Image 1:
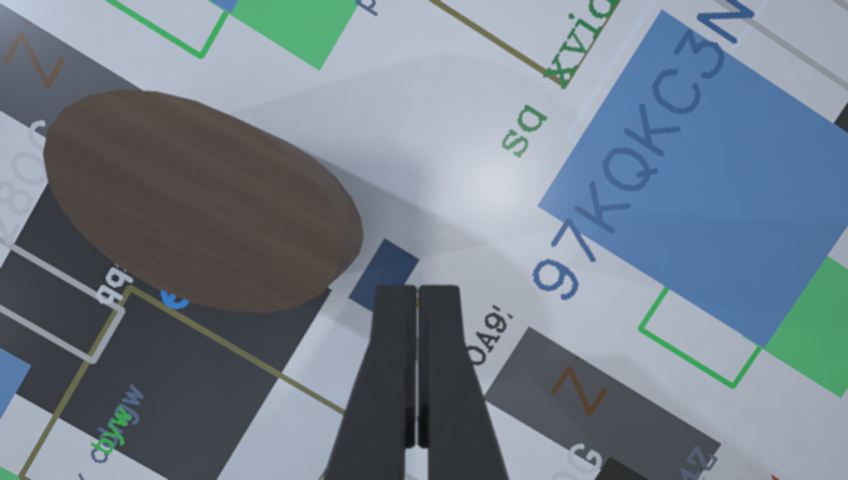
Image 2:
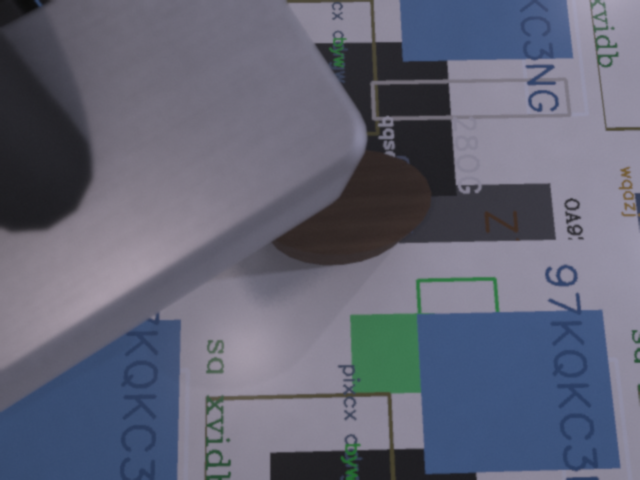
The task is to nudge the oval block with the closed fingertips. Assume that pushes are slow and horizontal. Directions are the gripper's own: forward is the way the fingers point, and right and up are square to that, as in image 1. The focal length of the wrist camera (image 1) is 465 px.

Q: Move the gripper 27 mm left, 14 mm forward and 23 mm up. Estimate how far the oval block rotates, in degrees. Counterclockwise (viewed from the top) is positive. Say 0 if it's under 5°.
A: 17

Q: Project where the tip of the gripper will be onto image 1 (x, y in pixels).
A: (306, 196)

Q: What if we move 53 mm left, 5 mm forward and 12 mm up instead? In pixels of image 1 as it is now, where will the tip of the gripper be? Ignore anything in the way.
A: (197, 252)

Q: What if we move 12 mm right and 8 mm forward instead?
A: (464, 284)

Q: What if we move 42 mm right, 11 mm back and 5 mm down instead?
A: (597, 355)

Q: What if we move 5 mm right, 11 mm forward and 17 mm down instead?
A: (435, 320)

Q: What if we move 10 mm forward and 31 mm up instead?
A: (418, 176)
